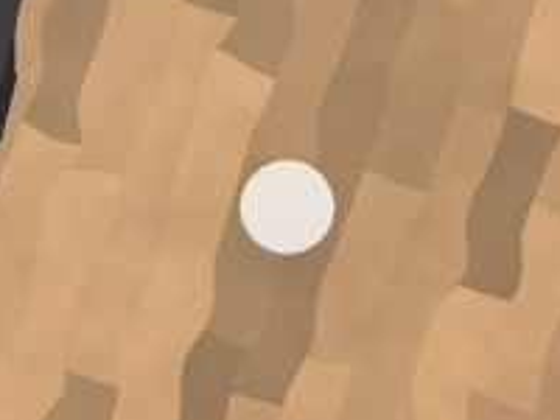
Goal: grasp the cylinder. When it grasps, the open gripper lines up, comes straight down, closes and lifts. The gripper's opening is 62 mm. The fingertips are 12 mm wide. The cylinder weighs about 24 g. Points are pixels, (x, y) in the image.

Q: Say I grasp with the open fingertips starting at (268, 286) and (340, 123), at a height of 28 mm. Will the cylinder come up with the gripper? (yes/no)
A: yes
